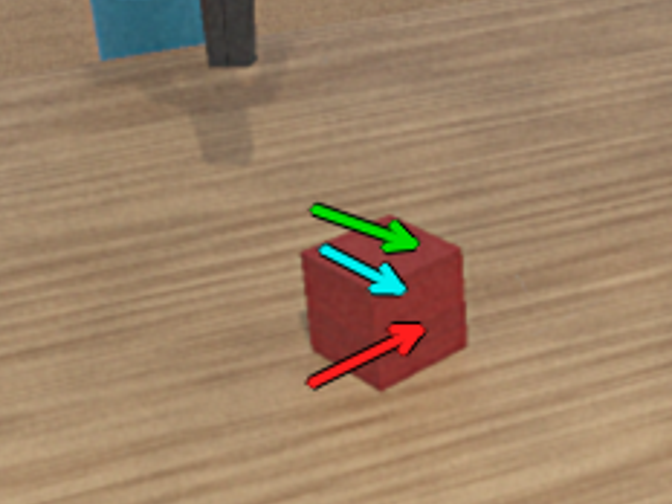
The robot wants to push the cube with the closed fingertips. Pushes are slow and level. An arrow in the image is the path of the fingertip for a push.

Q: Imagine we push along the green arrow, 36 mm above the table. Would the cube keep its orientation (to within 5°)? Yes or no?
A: No
